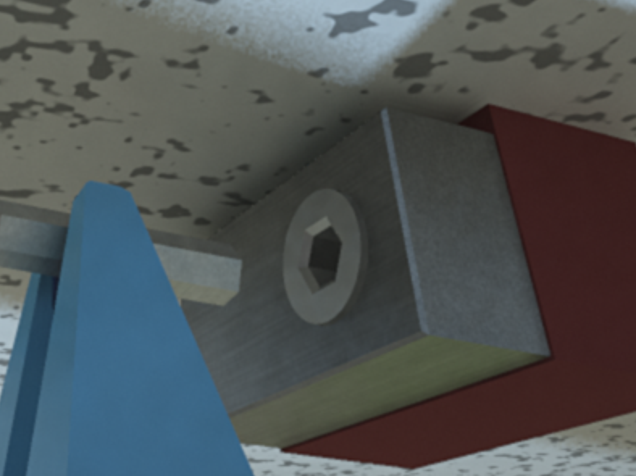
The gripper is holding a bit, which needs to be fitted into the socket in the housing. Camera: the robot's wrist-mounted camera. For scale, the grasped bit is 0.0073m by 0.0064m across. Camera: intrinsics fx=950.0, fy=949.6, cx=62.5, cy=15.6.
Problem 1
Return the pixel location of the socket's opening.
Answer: [319, 255]
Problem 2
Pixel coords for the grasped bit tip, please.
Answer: [230, 275]
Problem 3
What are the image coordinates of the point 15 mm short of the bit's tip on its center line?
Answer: [118, 254]
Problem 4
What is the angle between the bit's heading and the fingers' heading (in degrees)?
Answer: 90
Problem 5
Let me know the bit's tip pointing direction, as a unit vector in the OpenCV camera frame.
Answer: [0.93, 0.24, 0.28]
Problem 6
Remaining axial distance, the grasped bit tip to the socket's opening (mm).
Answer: 11.6 mm
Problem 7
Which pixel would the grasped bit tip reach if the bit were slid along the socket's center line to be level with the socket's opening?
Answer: [311, 290]
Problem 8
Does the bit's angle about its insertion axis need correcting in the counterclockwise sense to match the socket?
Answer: No.
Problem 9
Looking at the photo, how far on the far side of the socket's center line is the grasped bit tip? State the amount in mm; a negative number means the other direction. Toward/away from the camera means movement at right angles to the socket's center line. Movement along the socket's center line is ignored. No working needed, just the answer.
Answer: 0.7
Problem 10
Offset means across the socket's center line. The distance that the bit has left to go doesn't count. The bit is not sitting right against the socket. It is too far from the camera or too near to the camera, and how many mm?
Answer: Too far from the camera, by 0.7 mm.
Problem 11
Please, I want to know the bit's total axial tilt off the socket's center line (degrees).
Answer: 0
